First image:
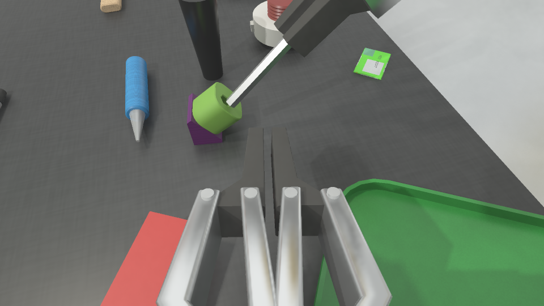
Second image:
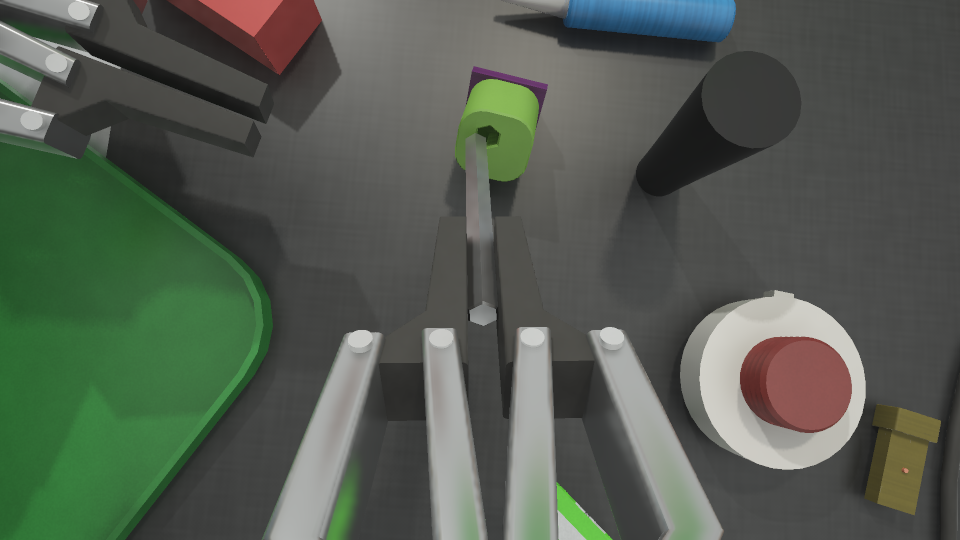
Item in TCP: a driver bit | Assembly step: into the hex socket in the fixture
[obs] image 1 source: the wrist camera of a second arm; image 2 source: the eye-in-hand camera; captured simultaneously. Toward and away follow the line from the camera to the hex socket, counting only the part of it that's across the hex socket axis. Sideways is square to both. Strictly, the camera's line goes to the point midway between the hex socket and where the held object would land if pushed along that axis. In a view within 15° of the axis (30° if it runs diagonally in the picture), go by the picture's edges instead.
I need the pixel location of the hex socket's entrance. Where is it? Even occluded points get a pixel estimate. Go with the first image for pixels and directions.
[225, 100]
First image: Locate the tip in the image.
[230, 104]
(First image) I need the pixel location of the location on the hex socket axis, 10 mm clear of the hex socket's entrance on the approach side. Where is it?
[236, 92]
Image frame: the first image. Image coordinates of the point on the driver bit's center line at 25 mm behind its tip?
[254, 77]
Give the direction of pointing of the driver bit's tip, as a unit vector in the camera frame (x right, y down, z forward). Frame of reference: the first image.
[-0.68, 0.61, 0.41]
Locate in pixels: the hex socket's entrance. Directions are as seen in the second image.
[487, 137]
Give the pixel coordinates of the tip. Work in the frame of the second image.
[475, 143]
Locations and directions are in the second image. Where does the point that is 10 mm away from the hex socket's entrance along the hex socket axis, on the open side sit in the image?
[482, 153]
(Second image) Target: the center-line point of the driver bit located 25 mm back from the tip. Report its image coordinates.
[477, 181]
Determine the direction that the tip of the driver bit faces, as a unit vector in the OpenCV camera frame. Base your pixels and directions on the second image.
[-0.03, -0.64, 0.77]
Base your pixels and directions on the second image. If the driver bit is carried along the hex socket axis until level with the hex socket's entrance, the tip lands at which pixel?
[476, 140]
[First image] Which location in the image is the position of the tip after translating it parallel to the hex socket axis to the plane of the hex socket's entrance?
[228, 105]
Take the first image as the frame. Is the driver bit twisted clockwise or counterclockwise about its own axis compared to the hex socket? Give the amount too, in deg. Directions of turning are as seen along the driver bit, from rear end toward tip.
13 deg counterclockwise
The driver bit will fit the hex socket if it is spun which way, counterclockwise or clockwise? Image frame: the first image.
clockwise
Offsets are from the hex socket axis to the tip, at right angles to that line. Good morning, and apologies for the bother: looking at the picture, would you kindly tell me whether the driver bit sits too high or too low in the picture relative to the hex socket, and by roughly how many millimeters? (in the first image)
Too low, by 4 mm
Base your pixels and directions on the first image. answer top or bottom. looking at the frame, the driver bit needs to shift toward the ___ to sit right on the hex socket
top
